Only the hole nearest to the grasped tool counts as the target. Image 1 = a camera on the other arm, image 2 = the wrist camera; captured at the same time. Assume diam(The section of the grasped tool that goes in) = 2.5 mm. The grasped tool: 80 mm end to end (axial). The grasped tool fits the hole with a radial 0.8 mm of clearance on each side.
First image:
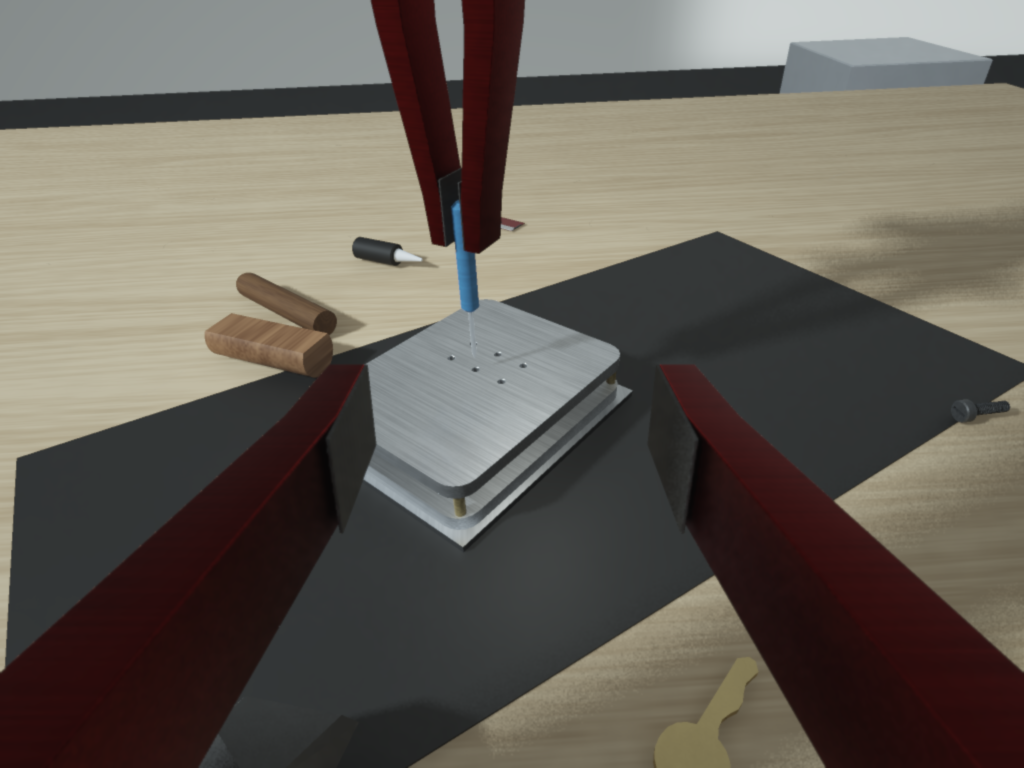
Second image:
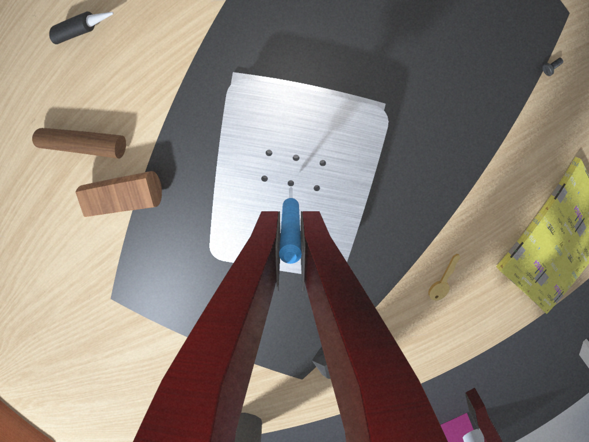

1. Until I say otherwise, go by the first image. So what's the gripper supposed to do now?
It's lined up and straight, so slide it straight in.
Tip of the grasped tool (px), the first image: [474, 357]
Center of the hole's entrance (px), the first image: [475, 369]
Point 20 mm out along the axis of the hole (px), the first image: [472, 335]
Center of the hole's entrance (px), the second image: [290, 183]
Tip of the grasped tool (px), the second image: [291, 187]
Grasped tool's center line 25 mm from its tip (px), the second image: [290, 202]
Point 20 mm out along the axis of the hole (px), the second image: [290, 194]
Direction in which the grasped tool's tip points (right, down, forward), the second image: [0.01, -0.43, 0.90]
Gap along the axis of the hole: 0.0071 m
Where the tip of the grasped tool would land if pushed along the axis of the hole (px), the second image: [290, 183]
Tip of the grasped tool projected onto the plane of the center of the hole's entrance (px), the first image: [475, 369]

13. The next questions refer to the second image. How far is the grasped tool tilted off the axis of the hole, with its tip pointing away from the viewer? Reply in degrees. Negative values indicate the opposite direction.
0

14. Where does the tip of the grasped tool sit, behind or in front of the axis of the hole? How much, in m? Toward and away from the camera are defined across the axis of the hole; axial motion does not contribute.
0.0001 m behind

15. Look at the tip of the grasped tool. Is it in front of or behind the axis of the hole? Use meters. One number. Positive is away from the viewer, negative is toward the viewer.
0.0001
